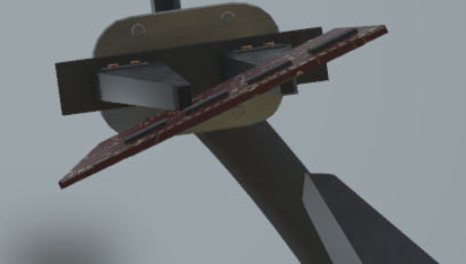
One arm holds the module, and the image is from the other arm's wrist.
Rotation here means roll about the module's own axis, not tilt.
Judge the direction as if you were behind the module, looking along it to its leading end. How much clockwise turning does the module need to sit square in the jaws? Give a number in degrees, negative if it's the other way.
-19

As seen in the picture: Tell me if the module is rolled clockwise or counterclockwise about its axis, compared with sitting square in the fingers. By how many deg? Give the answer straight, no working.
Counterclockwise, 19 deg

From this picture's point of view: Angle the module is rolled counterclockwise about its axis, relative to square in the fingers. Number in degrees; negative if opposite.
19
